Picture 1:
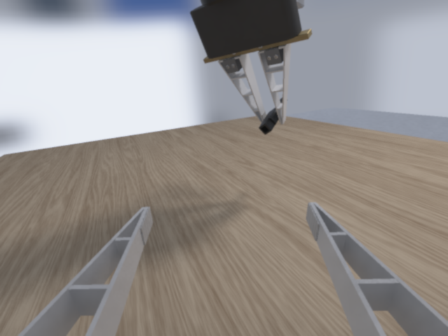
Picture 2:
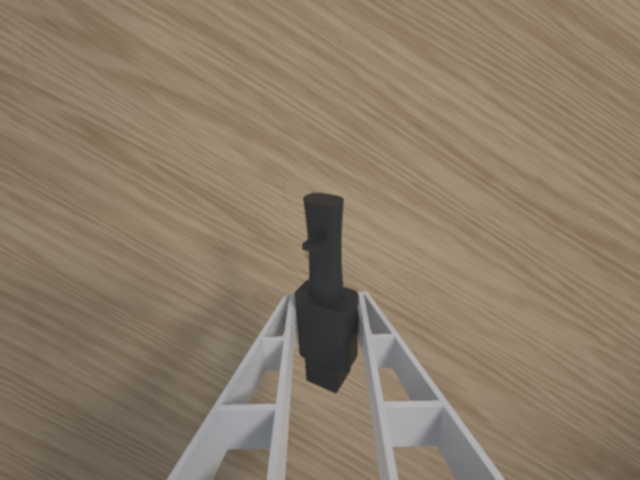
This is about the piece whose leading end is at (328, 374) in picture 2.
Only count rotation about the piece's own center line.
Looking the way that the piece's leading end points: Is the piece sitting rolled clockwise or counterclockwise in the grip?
clockwise
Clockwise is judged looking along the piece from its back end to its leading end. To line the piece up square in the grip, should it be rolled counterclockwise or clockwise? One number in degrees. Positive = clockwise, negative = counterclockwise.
-29
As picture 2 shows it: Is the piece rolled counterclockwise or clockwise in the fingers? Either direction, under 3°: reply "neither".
clockwise
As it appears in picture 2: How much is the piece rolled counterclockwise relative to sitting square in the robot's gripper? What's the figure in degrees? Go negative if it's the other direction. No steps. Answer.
-29
